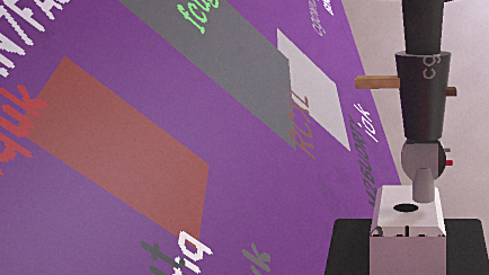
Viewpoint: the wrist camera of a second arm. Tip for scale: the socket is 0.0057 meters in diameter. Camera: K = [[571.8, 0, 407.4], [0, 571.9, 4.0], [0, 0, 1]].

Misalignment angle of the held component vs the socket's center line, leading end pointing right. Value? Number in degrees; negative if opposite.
0
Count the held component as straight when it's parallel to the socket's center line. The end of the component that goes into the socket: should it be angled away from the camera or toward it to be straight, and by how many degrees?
Toward the camera, 2°
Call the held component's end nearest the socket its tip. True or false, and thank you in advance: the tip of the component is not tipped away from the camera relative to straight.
False
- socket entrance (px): (406, 207)
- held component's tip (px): (423, 199)
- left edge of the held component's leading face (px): (412, 199)
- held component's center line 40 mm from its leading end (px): (422, 20)
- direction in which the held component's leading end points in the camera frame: [0.00, 1.00, 0.03]
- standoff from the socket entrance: 2.2 mm
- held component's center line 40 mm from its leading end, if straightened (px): (423, 19)
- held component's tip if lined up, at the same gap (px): (406, 197)
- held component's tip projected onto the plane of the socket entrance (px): (423, 209)
